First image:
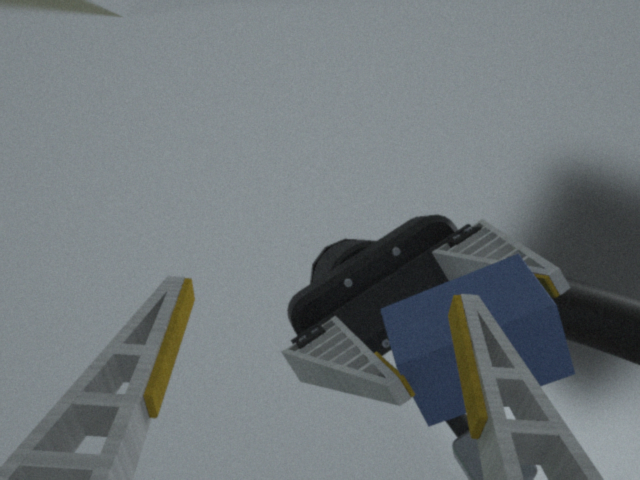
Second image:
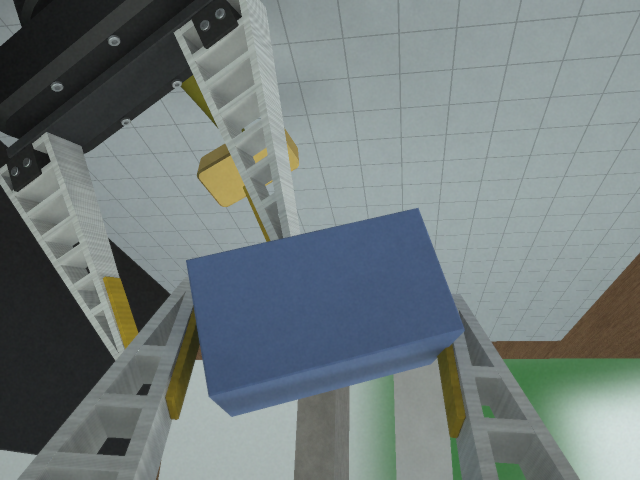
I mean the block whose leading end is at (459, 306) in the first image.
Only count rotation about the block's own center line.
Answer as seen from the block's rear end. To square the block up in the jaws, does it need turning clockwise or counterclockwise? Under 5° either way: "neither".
clockwise
